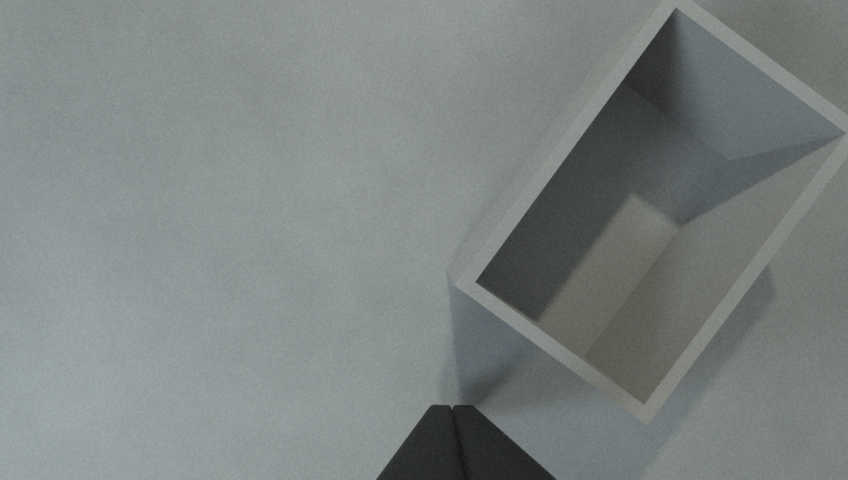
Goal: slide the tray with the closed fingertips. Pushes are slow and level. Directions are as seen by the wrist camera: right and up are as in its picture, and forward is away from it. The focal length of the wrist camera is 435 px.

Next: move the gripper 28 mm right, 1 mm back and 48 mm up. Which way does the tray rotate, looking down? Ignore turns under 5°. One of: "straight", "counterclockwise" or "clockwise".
straight
